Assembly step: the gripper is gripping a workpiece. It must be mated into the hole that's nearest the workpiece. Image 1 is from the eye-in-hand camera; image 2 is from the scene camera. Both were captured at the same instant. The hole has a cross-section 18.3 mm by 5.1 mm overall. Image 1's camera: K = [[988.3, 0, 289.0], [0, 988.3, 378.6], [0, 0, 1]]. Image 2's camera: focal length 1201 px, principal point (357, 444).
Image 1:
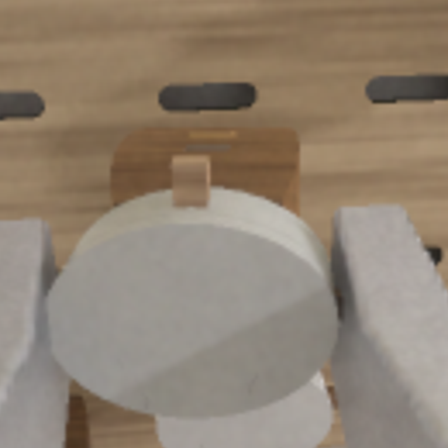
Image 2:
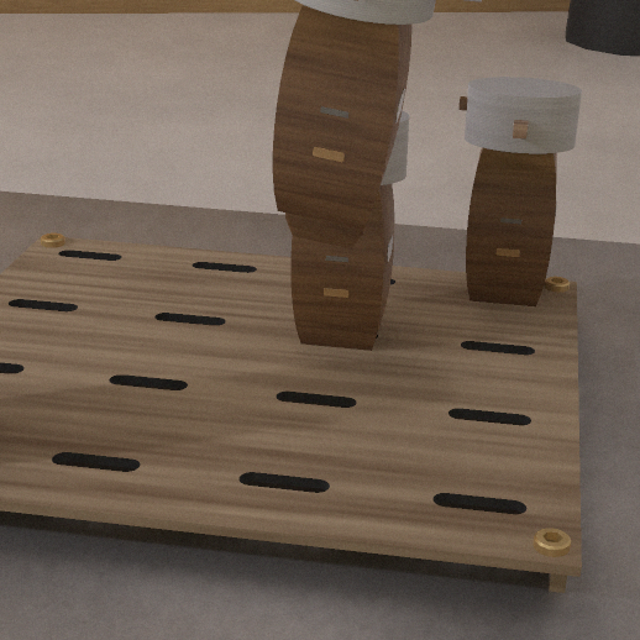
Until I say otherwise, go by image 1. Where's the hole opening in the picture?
(208, 97)

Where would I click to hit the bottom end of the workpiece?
(223, 172)

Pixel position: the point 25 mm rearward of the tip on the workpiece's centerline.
(214, 216)

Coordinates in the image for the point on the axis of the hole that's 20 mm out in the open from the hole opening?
(217, 131)

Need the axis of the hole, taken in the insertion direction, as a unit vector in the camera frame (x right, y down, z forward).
[-0.15, -0.53, 0.83]

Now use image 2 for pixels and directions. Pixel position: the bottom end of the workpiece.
(322, 239)

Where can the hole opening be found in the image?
(316, 399)

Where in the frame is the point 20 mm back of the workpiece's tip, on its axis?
(335, 151)

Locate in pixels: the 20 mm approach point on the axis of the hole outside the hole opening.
(317, 317)

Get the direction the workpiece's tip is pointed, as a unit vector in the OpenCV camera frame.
[-0.15, 0.77, 0.63]

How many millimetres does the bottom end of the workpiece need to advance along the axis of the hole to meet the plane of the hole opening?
38 mm

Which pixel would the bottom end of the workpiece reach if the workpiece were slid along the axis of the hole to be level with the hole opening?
(319, 398)

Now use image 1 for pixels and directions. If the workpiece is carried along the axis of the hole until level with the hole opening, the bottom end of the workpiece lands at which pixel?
(204, 100)

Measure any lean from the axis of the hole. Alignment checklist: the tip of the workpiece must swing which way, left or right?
left

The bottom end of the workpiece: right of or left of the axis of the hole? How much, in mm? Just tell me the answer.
Left, 1 mm

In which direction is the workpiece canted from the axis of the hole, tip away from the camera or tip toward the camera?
Away

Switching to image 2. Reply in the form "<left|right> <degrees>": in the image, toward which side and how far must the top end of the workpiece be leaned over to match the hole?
left 6
